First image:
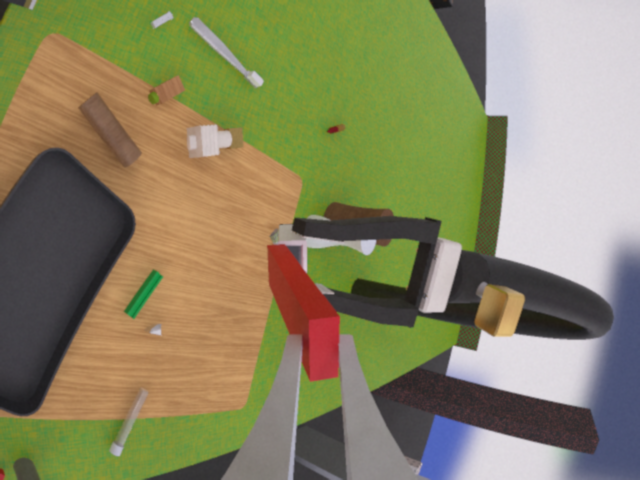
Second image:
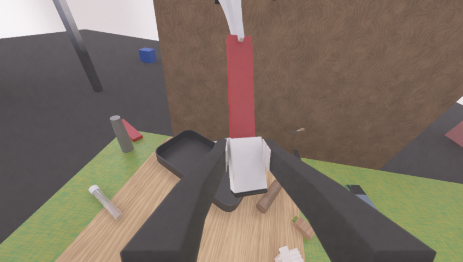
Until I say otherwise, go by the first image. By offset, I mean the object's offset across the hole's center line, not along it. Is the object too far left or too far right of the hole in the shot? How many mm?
Left, 10 mm
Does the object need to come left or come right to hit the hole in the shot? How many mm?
Right, 10 mm
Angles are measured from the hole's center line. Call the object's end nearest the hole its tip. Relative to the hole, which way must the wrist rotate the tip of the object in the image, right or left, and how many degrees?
Right, 10.0 degrees
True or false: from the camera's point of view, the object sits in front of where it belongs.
True
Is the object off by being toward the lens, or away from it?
Toward the lens, 2 mm.
